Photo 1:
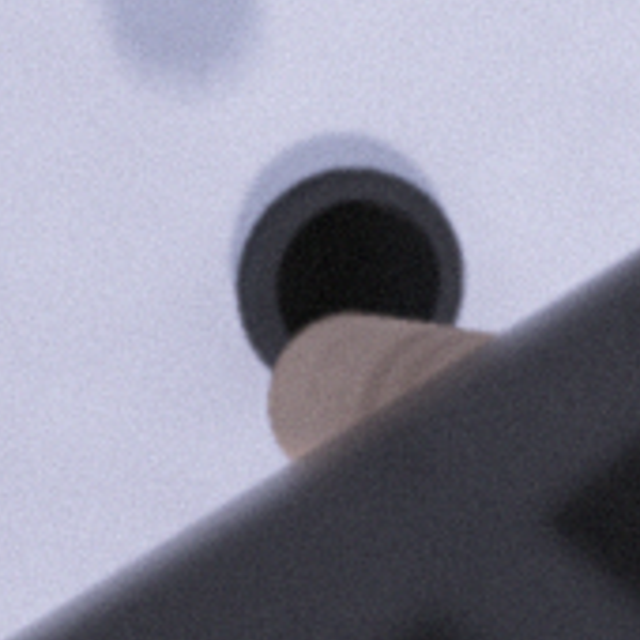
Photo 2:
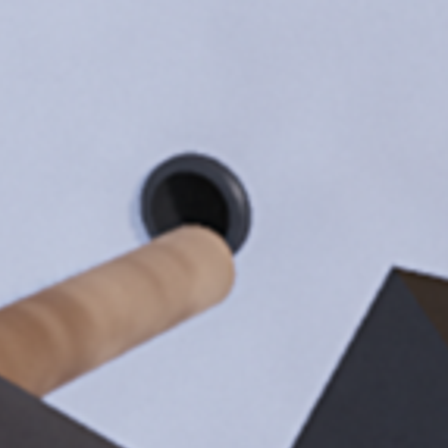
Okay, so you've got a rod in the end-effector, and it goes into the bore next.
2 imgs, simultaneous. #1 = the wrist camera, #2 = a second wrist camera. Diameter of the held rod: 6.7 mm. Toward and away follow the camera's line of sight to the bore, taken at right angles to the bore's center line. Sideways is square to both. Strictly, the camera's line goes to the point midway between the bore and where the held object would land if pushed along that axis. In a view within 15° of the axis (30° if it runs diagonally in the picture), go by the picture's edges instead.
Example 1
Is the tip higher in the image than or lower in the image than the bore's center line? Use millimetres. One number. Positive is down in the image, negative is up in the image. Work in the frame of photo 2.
4.2
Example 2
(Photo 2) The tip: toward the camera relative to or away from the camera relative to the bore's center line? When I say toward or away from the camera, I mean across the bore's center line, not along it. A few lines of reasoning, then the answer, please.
Photo 2: tip at (196, 267), bore at (189, 213)
Photo 1: tip at (348, 398), bore at (359, 284)
Let g be the gap along the axis, d the offset away from photo 2's camera, and s the offset downward in photo 2
s ≈ 4.2 mm
In photo 2 it looks 1.4 mm out along the axis: 0.51 g + 0.86 d - 0.03 s = 1.4
In photo 1 it looks 0.5 mm out along the axis: 0.34 g - 0.45 d - 0.83 s = 0.5
Solving: g = 7.9 mm, d = -2.9 mm
Final answer: Toward
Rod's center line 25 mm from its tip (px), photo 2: (11, 357)
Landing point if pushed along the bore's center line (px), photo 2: (241, 244)
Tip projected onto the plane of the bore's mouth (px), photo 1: (285, 381)
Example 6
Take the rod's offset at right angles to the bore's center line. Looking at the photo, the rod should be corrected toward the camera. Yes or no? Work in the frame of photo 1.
No
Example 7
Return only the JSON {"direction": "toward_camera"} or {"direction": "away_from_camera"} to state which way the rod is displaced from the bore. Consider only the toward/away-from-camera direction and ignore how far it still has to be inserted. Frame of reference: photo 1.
{"direction": "toward_camera"}
